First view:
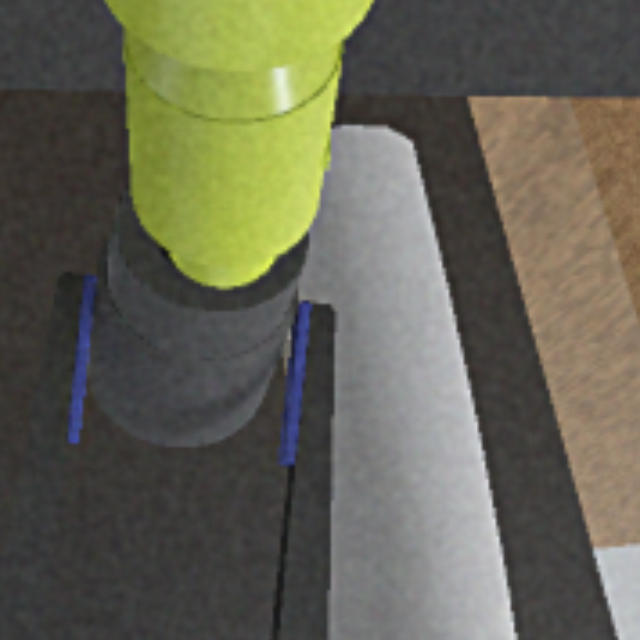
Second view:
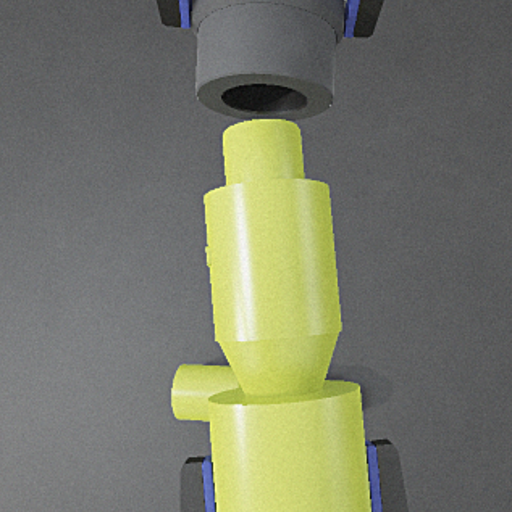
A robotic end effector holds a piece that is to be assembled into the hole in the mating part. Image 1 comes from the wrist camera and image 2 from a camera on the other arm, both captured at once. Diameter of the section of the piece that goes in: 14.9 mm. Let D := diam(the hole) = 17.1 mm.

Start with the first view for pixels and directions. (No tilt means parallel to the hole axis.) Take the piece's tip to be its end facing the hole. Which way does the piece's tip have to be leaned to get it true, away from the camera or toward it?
Toward
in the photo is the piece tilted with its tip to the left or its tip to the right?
right
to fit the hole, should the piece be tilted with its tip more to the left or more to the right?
left
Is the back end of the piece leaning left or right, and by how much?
Left, 7°
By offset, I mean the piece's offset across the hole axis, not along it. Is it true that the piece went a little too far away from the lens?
No
